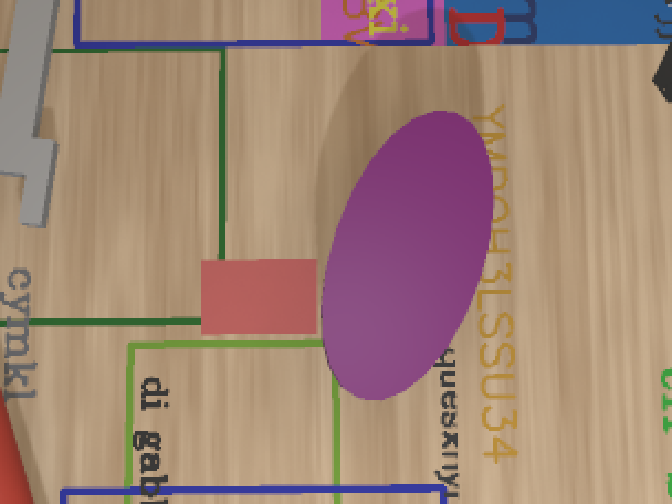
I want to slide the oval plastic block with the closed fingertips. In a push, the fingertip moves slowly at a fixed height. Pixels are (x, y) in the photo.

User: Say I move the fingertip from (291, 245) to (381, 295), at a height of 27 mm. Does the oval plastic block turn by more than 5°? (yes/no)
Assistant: yes
